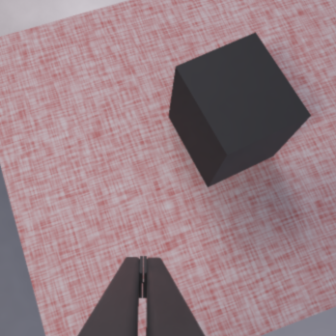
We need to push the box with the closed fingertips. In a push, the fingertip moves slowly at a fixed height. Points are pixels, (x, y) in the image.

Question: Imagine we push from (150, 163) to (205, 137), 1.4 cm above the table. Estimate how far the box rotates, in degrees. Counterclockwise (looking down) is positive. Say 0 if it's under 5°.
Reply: 0
